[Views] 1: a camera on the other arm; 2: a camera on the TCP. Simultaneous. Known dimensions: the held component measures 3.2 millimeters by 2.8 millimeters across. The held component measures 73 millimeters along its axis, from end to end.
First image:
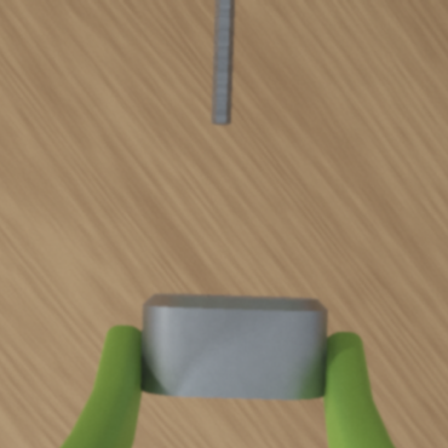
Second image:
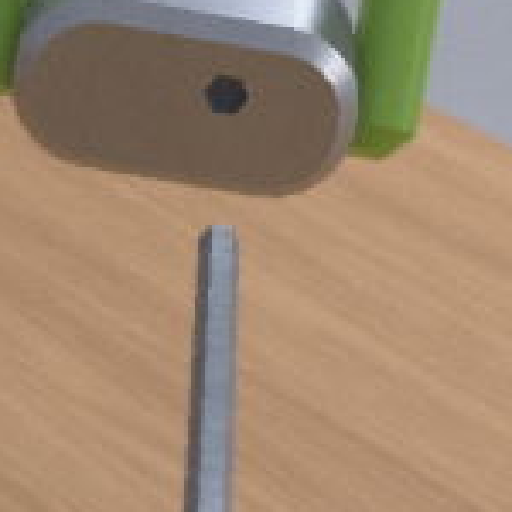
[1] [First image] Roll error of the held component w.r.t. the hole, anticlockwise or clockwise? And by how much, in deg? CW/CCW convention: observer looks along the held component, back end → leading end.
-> 0°
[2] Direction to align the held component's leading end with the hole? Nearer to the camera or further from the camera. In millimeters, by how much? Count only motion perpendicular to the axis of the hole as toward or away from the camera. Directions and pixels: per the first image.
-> 0 mm
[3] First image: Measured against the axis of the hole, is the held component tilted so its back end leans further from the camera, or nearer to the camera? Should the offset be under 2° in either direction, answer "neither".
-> neither
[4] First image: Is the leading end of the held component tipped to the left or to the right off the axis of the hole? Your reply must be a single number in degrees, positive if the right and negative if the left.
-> 0
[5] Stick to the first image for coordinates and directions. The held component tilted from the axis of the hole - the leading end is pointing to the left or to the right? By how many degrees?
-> 0°
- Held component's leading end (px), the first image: (221, 124)
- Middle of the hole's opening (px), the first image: (215, 296)
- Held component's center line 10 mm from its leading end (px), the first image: (223, 62)
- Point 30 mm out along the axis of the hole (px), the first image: (220, 112)
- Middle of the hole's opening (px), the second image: (226, 95)
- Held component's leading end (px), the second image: (218, 240)
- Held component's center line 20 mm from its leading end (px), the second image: (213, 365)
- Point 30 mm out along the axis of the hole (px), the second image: (221, 250)
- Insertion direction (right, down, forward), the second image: [0.05, -0.56, 0.83]
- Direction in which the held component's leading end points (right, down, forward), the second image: [0.06, -0.56, 0.83]
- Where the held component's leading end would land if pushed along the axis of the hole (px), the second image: (223, 95)
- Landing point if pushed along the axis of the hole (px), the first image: (216, 296)
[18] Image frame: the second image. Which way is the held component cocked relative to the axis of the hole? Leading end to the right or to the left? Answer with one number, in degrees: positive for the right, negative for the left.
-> 0
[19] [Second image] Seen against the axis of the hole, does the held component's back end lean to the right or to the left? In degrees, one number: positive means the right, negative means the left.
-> 0
